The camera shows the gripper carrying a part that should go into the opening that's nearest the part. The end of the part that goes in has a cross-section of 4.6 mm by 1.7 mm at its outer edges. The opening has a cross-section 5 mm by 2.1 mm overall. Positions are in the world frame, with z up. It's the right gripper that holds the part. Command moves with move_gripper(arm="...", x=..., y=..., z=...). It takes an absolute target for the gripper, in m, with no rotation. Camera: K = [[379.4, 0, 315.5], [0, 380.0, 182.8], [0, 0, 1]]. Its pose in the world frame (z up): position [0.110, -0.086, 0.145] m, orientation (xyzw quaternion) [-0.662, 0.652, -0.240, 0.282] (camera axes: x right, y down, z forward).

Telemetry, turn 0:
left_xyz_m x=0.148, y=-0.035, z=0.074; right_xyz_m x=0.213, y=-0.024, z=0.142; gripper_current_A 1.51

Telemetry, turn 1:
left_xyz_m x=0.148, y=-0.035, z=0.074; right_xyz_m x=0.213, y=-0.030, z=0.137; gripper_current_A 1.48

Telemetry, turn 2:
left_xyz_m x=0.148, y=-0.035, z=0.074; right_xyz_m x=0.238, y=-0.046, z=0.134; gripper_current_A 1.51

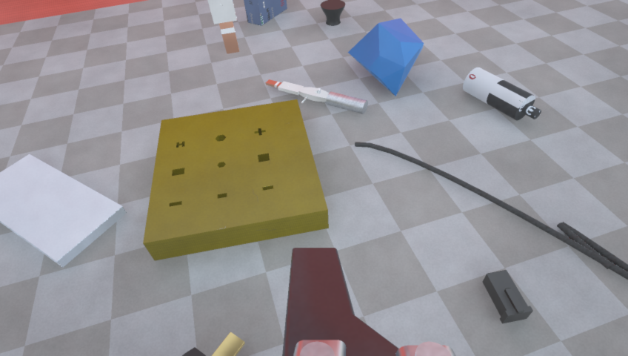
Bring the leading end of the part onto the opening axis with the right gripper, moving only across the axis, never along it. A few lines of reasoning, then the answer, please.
Now at x=0.238, y=-0.046, z=0.134
Move by x=-0.006, y=-0.004, z=0.000
x: 0.238 - 0.006 = 0.232
y: -0.046 - 0.004 = -0.050
z: 0.134 + 0.000 = 0.134
Answer: move_gripper(arm="right", x=0.232, y=-0.050, z=0.134)

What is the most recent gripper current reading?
1.51 A

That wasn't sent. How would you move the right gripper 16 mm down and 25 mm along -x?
move_gripper(arm="right", x=0.213, y=-0.046, z=0.118)
